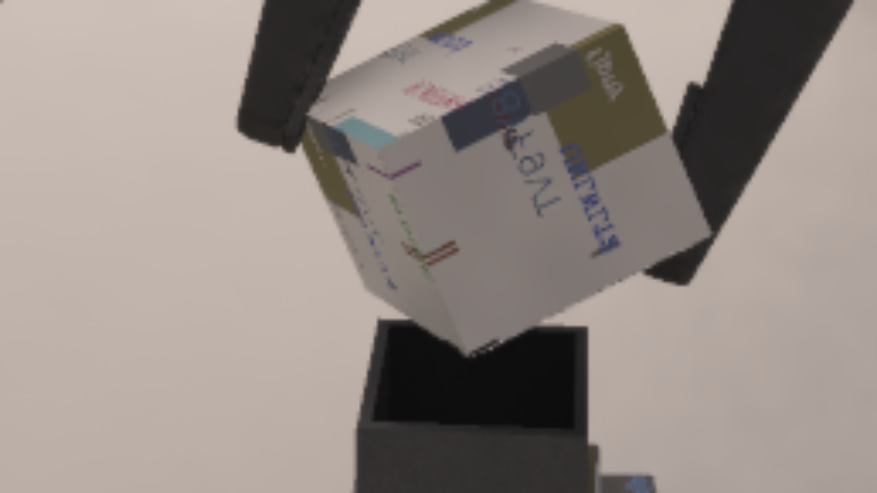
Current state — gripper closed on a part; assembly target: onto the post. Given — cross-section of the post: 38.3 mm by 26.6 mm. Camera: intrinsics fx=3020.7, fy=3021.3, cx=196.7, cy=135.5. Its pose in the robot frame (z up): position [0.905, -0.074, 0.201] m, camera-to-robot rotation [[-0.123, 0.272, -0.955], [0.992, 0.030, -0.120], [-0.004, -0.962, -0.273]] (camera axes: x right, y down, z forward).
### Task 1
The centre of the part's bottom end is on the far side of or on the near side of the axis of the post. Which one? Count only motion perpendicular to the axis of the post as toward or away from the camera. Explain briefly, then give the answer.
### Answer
Leading end at (530, 265), post at (477, 374)
Gap along the axis ≈ 9.8 mm
Pushed straight on, it lands at (528, 339)
Its miss has a component of 36.6 px to the far side
Scale that way ≈ 2.79 px/mm
Offset = 36.6 / 2.79 = 13.1 mm
Answer: far side
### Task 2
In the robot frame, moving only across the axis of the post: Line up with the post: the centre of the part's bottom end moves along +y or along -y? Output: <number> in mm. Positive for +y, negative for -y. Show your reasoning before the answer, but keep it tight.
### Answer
Move right ≈ -6.1 mm, along [-0.02, 1.00, 0.00]
Move to the far side ≈ -13.1 mm, along [-1.00, -0.02, 0.00]
y: -6.1 × 1.0 + -13.1 × -0.02 = -5.8 mm
Answer: -5.8
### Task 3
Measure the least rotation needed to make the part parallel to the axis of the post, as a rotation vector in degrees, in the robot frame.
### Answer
[-24, -1, 0]
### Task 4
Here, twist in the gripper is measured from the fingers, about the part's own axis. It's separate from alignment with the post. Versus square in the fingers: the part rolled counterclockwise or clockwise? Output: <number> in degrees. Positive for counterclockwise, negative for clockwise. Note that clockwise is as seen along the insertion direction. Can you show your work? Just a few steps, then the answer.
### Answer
Across its leading end, its midline runs from (415, 323) to (644, 207)
Square in the fingers, that would run from (412, 303) to (652, 225)
So it's rolled about 30° counterclockwise
Answer: 30
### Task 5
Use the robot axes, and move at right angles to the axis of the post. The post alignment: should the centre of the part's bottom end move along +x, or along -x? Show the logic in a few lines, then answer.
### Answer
Move right ≈ -6.1 mm, along [-0.02, 1.00, 0.00]
Move to the far side ≈ -13.1 mm, along [-1.00, -0.02, 0.00]
x: -6.1 × -0.02 + -13.1 × -1.0 = 13.2 mm
Answer: +x
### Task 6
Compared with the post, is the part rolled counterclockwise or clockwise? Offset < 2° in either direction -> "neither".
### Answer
counterclockwise
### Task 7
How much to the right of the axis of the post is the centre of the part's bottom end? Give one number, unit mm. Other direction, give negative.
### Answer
6.1
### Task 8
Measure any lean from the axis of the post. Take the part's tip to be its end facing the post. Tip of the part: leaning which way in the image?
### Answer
Right
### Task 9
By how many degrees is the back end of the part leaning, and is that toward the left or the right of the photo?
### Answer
24°, toward the left.
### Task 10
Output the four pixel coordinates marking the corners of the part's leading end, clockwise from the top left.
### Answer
(366, 291), (583, 181), (712, 235), (470, 360)
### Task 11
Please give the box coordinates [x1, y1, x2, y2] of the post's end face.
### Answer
[356, 318, 588, 437]
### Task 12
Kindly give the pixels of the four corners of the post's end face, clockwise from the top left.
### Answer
(377, 318), (588, 326), (588, 437), (356, 428)
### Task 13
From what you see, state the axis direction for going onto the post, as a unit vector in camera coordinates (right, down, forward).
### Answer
[0.00, 0.96, 0.27]
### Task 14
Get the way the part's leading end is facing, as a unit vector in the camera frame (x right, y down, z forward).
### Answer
[0.41, 0.89, 0.21]
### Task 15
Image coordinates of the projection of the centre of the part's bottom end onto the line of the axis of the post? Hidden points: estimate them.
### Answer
(479, 297)
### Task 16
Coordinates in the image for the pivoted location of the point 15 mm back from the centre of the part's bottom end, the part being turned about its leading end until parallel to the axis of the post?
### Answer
(533, 148)
